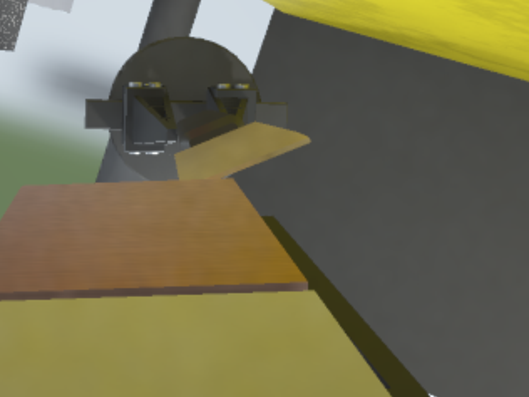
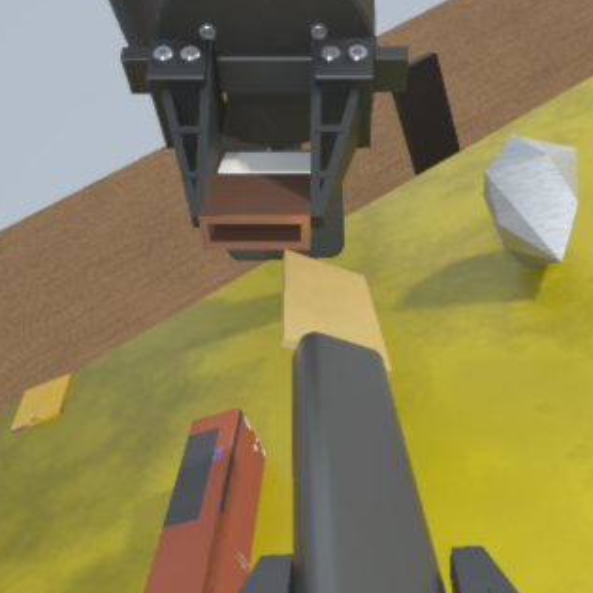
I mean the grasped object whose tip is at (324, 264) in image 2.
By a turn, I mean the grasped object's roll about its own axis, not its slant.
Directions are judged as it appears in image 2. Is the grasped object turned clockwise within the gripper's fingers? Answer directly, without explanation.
yes
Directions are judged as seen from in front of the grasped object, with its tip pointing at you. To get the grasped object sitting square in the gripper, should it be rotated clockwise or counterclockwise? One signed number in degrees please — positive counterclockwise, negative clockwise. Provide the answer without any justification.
-23
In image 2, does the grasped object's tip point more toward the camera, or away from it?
away
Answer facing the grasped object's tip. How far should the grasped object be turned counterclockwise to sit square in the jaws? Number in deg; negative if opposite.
-23
